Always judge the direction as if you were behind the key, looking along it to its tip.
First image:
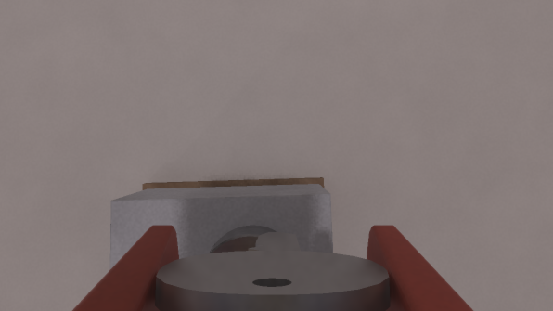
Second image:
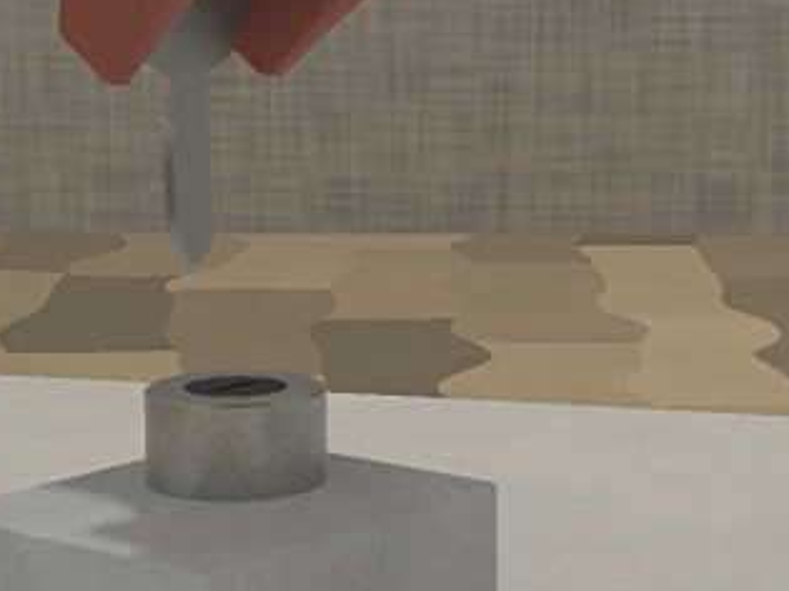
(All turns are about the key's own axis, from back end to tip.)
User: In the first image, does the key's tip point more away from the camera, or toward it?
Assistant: away
